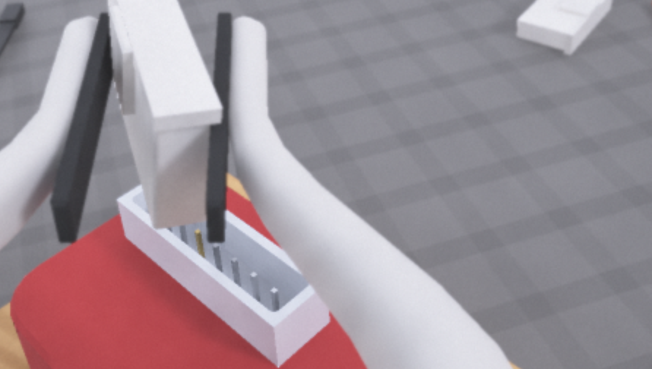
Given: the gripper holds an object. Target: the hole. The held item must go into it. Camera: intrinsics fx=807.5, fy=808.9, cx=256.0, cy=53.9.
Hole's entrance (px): (214, 237)
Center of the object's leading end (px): (154, 136)
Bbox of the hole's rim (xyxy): [129, 175, 312, 314]
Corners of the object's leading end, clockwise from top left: (109, 67), (154, 62), (209, 222), (153, 232)
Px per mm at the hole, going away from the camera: 4.9
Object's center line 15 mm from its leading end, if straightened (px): (135, 40)
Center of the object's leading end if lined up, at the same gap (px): (197, 125)
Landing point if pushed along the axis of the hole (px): (175, 249)
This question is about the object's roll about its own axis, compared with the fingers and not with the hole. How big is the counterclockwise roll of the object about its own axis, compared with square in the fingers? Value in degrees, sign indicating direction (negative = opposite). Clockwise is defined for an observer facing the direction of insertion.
17
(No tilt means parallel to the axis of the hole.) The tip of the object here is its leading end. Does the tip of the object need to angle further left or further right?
Further right
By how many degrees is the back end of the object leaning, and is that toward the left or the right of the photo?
9°, toward the right.
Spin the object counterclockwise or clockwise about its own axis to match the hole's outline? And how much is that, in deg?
Counterclockwise, 26°
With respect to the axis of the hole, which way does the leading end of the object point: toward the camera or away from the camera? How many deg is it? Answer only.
Away, 5°
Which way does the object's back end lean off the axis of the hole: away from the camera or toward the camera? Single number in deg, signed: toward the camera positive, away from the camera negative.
5
